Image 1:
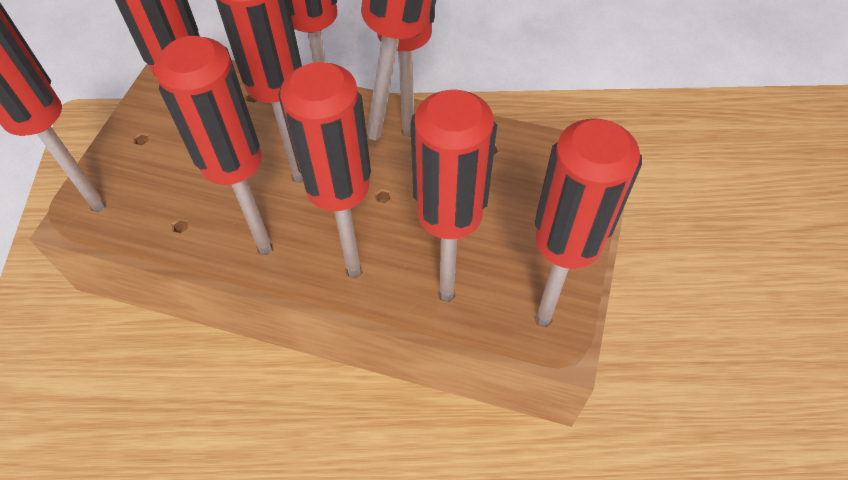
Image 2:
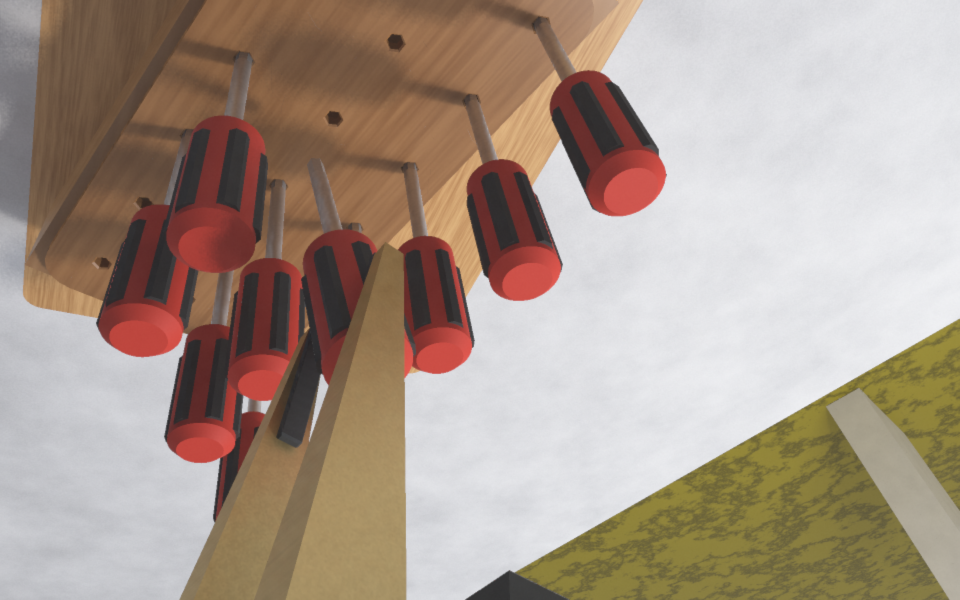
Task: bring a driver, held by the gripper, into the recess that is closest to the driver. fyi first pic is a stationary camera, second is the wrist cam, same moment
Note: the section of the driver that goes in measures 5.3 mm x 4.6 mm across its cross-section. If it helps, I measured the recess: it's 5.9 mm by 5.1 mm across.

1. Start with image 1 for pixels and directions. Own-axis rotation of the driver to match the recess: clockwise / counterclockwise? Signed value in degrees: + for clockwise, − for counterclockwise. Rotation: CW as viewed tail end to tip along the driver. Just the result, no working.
2
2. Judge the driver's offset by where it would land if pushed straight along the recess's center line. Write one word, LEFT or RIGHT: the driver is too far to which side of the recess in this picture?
LEFT
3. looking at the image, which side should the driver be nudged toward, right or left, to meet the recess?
right
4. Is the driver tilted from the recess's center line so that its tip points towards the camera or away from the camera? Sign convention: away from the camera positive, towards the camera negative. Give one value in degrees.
5
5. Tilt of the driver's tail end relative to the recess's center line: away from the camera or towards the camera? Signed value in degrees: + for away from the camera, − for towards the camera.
-5
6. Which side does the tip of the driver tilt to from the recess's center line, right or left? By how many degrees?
Left, 9°
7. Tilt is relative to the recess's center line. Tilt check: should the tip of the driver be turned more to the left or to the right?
right
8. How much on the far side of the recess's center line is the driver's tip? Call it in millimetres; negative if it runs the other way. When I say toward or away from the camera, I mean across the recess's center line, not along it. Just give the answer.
6.0
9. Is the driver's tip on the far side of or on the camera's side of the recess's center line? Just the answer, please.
Far side
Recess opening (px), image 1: [383, 196]
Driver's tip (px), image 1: [373, 135]
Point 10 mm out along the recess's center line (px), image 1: [381, 181]
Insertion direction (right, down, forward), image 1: [0.01, 0.52, 0.85]
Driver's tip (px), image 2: [315, 164]
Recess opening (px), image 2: [333, 118]
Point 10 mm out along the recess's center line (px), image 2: [333, 133]
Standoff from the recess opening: 30.0 mm
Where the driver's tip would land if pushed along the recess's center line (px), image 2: [315, 117]
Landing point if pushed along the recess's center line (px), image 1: [379, 184]
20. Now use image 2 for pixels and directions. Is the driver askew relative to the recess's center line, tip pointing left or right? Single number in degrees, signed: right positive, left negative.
-7
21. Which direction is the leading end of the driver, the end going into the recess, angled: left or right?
left
